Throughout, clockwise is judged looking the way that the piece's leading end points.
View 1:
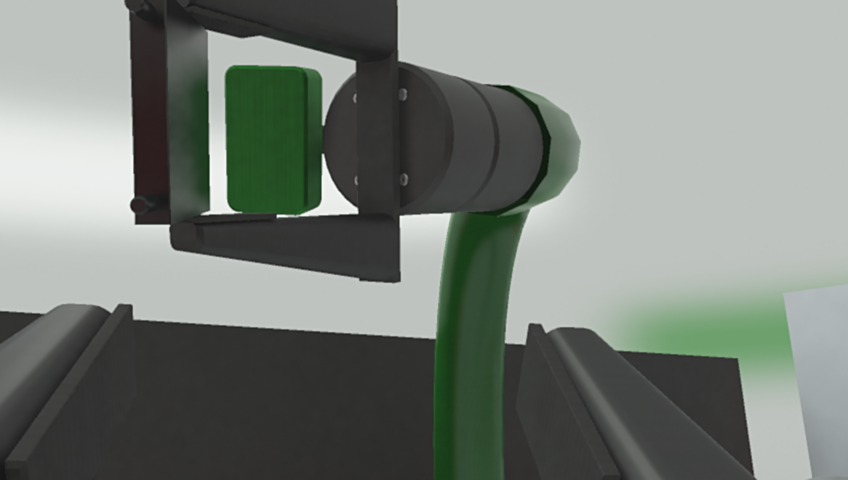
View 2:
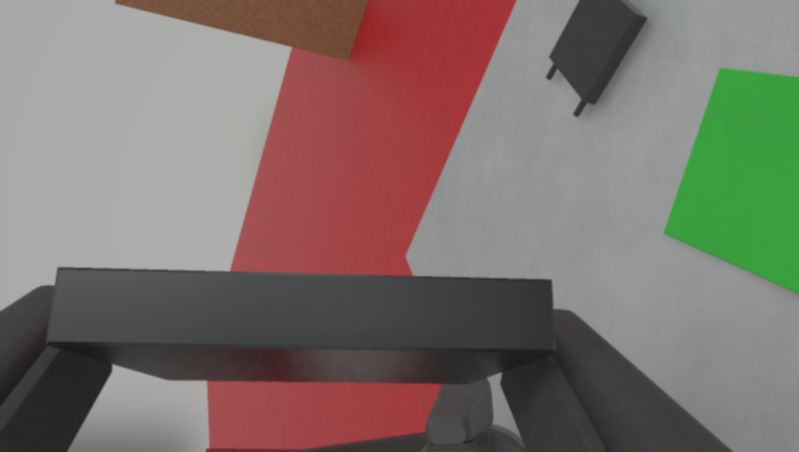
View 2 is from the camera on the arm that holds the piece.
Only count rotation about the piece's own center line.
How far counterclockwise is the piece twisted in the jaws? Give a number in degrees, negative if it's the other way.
1
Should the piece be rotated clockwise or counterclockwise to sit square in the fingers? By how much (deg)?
clockwise, 1 degree
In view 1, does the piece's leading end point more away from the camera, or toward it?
toward
